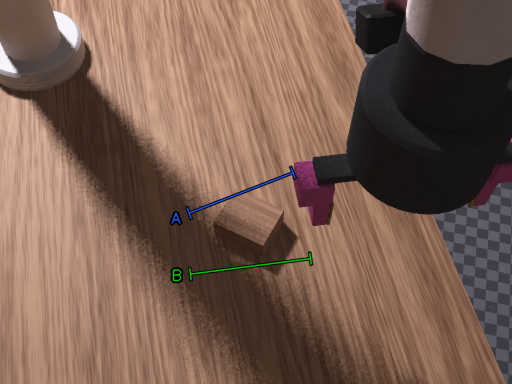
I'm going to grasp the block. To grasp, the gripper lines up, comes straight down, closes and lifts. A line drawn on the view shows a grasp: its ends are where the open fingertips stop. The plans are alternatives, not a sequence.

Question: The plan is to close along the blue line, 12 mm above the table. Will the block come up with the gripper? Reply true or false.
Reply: false

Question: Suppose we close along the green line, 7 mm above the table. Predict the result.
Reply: The fingers miss it, and close on air.
